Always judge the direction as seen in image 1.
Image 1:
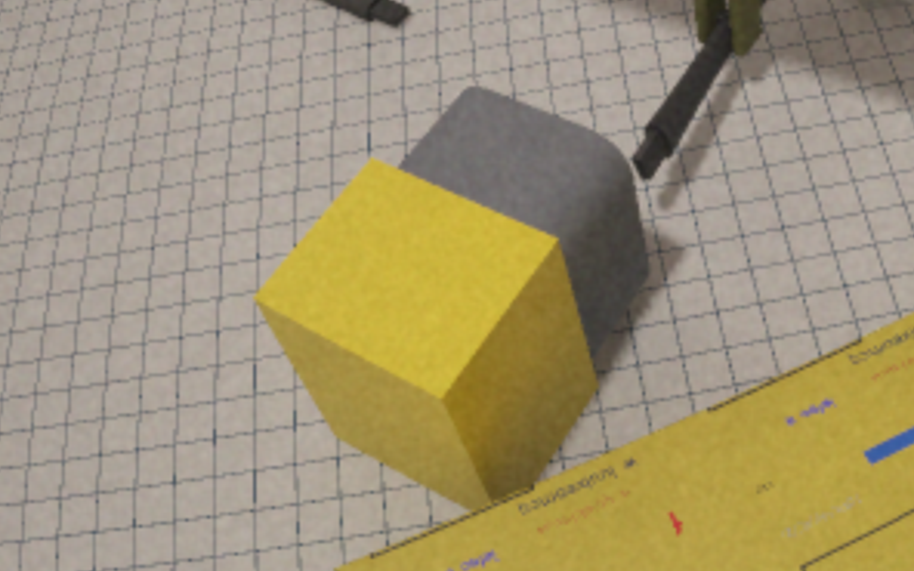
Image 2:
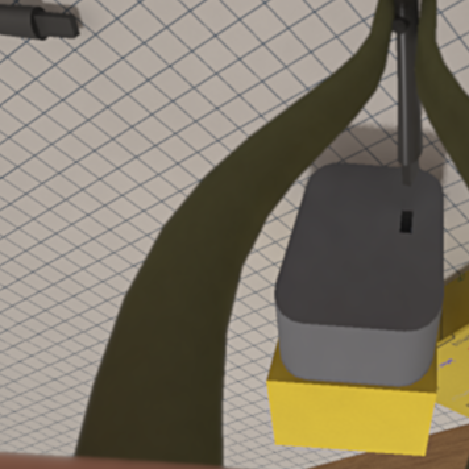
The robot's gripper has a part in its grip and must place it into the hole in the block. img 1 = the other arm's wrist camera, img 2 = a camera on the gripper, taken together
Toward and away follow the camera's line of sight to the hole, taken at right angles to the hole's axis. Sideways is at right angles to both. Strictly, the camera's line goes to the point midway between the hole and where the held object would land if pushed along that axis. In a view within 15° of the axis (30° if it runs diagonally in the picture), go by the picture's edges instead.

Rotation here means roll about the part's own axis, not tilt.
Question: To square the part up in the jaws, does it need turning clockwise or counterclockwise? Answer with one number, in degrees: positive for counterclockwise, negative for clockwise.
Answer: -18.3
